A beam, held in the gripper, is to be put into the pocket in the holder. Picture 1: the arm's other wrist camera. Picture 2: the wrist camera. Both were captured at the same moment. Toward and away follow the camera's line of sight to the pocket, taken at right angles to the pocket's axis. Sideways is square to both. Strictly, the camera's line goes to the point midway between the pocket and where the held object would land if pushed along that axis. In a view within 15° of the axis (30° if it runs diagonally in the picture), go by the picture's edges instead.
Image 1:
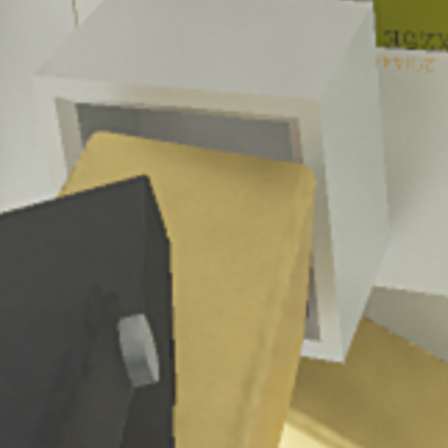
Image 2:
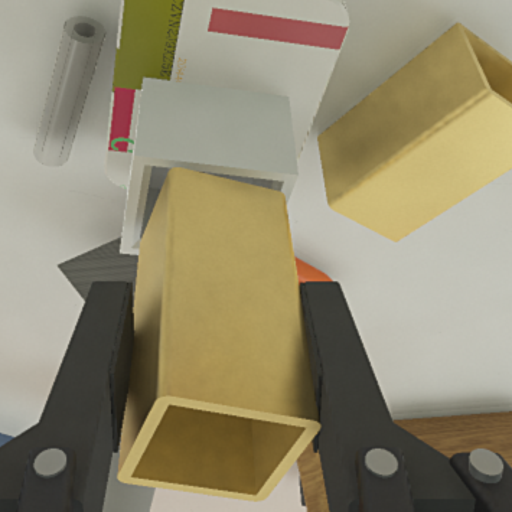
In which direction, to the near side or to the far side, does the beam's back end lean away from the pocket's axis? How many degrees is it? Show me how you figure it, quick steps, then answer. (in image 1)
If it were straight, the beam would be seen about 42° from end-on
It's seen about 38° from end-on
Its back end leans 42 - 38 = 4° to the near side, so its leading end points to the far side
Final answer: Near side, 4 deg
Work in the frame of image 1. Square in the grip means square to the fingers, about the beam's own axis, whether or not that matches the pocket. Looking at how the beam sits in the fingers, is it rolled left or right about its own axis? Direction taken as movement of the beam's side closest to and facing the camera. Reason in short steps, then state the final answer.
Across its leading end, its midline runs from (87, 224) to (309, 264)
Square in the fingers, that would run from (93, 255) to (306, 233)
So it's rolled about 19° right
Final answer: Right
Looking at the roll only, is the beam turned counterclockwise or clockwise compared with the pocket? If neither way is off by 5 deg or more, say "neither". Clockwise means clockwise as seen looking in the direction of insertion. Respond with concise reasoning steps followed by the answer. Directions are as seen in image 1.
Across its leading end, its midline runs from (87, 224) to (309, 264)
Matched to the pocket, that would run from (89, 239) to (309, 250)
So it's rolled about 9° clockwise
Final answer: Clockwise
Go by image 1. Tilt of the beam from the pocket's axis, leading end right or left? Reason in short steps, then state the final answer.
Leading end at (196, 244)
10 mm back along its center line: (178, 292)
If it were straight, that would be at (168, 291)
The difference has a component of 9.0 px right
At about 8.1 px/mm, that's 9.0 / 8.1 = 1.1 mm
Its back end leans asin(1.1 / 10) = 6° that way, so its leading end points left
Final answer: Left
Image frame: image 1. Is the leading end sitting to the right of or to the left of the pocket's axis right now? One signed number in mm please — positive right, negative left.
2.9
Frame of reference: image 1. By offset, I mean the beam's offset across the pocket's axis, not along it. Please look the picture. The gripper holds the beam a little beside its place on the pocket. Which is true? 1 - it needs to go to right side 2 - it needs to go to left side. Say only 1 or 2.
2
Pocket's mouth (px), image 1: (186, 218)
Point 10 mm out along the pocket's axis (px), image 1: (158, 262)
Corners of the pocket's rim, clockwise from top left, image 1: (68, 109), (284, 130), (305, 327), (100, 295)
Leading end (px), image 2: (210, 221)
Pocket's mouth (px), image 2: (203, 216)
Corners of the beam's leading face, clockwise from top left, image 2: (170, 165), (288, 193), (246, 272), (137, 248)
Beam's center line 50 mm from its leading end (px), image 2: (214, 414)
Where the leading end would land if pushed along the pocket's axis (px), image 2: (210, 211)
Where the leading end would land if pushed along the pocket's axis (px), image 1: (205, 229)
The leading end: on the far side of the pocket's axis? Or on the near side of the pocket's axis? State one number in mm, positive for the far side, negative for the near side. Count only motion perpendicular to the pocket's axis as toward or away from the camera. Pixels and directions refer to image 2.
-2.3
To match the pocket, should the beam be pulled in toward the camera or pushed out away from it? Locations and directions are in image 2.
Pushed out
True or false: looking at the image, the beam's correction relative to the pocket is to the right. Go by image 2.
False
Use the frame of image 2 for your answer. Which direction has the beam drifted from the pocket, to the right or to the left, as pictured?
It has drifted to the right.
